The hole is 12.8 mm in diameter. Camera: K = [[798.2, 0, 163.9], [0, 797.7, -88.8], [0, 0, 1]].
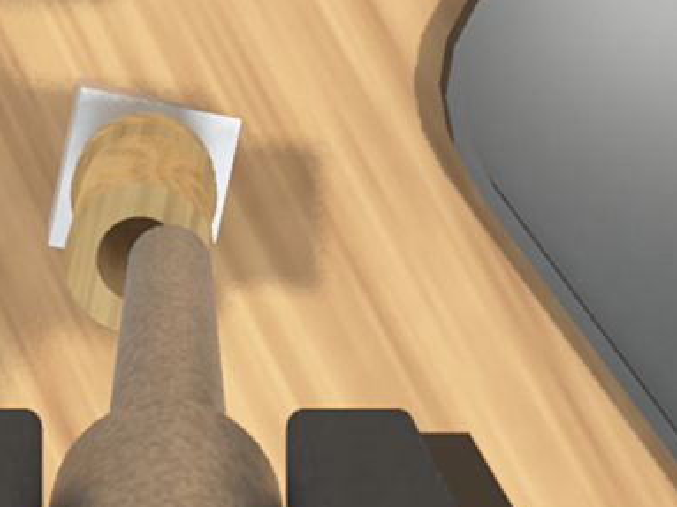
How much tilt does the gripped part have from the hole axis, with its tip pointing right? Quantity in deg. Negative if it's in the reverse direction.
1

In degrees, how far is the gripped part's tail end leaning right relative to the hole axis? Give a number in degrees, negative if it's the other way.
-1

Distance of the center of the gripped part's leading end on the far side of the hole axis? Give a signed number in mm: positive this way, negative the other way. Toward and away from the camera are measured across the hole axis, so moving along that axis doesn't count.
-2.3

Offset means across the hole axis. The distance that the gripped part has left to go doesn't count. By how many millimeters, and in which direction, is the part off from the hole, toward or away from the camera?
2.3 mm toward the camera

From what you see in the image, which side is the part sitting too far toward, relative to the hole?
The right

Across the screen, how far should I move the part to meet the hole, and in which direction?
4.3 mm to the left

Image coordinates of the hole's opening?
(139, 259)

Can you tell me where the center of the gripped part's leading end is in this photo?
(169, 266)

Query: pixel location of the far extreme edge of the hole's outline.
(138, 302)

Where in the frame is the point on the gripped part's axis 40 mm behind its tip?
(166, 478)

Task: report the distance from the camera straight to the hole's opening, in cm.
12.8 cm

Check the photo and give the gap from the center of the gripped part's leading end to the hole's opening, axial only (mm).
7.0 mm

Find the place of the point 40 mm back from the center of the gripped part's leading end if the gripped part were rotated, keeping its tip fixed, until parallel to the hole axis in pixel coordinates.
(172, 478)

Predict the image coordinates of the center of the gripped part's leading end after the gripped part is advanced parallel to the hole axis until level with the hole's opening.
(169, 244)

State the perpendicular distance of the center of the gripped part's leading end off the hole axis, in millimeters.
4.9 mm
